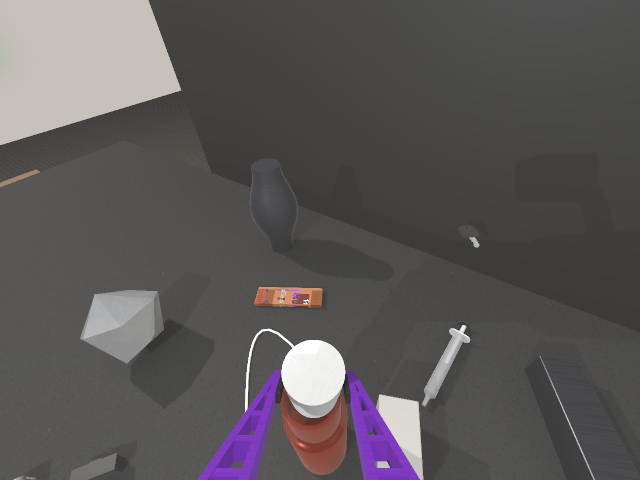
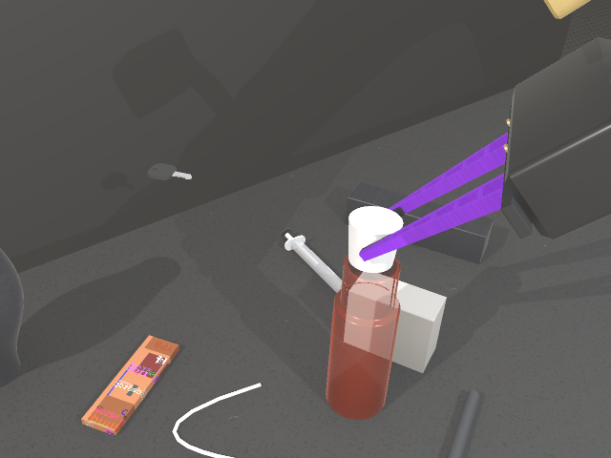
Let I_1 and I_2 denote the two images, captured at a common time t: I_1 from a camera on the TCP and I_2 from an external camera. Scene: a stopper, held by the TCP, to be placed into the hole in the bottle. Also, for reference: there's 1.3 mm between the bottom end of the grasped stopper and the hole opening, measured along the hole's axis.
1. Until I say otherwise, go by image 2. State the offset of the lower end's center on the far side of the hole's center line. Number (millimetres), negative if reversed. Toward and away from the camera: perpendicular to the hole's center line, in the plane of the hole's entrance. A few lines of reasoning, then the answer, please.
Image 2: lower end at (370, 259), hole at (372, 264)
Image 1: lower end at (314, 390), hole at (310, 394)
Let g be the gap along the axis, d the offset away from image 2's camera, and s the offset to the right in image 2
s ≈ -1.2 mm
In image 2 it looks 2.5 mm out along the axis: 0.78 g + 0.62 d = 2.5
In image 1 it looks 2.6 mm across the axis (right is positive): 0.99 d - 0.15 s = 2.6
Solving: g = 1.3 mm, d = 2.4 mm
Final answer: 2.4
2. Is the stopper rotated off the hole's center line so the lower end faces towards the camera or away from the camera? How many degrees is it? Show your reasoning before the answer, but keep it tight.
If it were straight, the stopper would be seen about 52° from end-on
It's seen about 55° from end-on
Its top leans 55 - 52 = 3° away from the camera, so its lower end points towards the camera
Final answer: 3° towards
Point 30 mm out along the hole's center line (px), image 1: (305, 373)
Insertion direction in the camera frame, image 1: [0.06, 0.73, 0.68]
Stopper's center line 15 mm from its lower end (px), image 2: (373, 239)
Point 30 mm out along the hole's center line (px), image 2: (377, 224)
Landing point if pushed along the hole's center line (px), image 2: (370, 261)
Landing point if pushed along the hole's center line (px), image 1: (314, 391)
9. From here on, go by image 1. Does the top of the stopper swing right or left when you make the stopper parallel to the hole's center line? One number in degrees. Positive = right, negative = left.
-3
